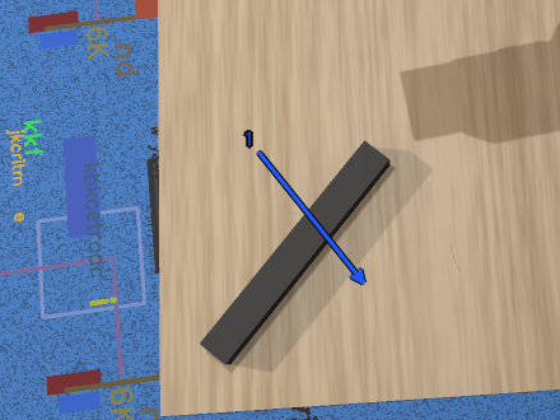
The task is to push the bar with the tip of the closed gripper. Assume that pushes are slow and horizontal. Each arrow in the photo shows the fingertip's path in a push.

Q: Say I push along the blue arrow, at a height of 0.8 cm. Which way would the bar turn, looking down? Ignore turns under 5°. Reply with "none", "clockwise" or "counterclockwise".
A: clockwise
